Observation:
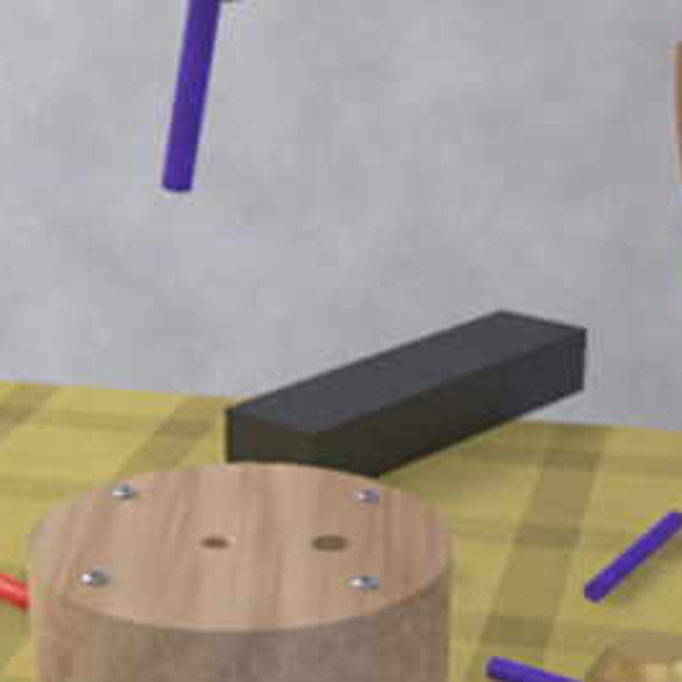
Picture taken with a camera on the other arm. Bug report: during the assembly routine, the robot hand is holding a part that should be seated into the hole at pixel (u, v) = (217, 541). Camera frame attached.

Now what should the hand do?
Tilt the part's upper end 10° to the left and 8° further from the camera, pivoting on its tip. Move the part 0.005 m to the right and 0.020 m further from the camera. Then push it straight in.
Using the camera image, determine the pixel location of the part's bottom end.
(176, 187)
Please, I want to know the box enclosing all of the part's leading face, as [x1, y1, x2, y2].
[160, 181, 192, 193]
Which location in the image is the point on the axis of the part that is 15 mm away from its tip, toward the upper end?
(190, 93)
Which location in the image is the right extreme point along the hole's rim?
(231, 541)
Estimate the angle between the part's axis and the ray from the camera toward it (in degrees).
70°
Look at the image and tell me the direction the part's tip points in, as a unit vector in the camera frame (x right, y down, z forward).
[-0.15, 0.86, 0.49]
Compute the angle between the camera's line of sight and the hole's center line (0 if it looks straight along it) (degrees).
67°
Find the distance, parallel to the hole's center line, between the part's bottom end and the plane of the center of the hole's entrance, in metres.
0.067 m
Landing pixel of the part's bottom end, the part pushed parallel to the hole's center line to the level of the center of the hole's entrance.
(186, 588)
